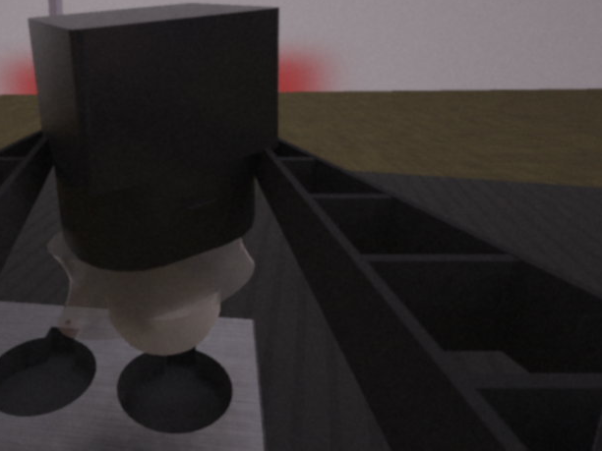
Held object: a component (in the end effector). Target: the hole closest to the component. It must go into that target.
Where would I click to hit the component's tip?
(164, 318)
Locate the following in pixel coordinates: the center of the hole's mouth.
(174, 384)
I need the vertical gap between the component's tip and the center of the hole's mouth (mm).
20.8 mm
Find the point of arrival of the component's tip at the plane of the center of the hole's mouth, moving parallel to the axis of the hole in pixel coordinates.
(166, 386)
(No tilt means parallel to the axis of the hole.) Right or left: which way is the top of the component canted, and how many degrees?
Left, 2 degrees
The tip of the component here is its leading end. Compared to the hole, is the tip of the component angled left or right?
Right.
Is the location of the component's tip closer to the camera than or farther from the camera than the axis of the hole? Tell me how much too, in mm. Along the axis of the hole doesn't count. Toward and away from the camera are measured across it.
closer, 0.5 mm
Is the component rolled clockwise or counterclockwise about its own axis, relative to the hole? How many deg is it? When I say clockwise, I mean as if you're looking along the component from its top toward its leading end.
counterclockwise, 35 degrees
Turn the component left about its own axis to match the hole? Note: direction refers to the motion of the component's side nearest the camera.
yes
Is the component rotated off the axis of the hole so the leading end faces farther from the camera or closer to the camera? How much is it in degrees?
farther, 7 degrees
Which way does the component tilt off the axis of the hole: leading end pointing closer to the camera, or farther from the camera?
farther
